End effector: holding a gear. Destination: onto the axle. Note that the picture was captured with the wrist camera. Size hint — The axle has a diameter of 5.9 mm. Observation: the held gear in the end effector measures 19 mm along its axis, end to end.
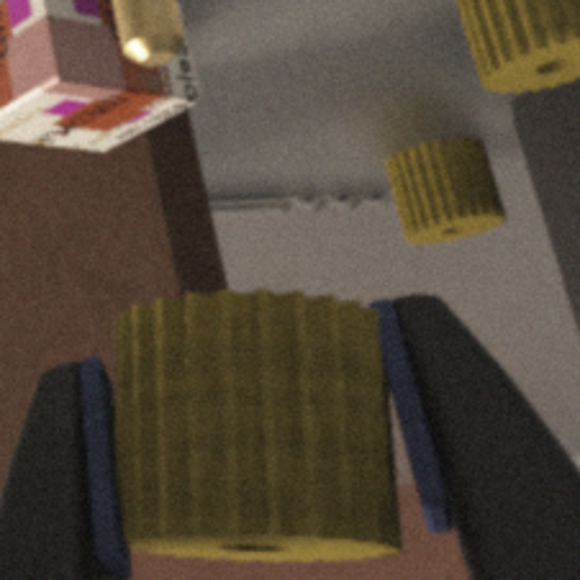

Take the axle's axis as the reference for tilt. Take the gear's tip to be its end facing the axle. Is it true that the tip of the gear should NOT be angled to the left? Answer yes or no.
no
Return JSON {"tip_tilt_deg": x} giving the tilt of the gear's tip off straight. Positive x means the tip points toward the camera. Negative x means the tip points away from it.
{"tip_tilt_deg": -4}
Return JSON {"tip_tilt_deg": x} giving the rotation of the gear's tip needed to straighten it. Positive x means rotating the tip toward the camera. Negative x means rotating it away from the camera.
{"tip_tilt_deg": 4}
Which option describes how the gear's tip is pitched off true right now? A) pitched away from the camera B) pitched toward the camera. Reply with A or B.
A
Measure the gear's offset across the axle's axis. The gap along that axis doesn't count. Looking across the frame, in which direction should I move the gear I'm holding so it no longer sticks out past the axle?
To the left.
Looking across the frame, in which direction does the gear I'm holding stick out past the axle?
To the right.
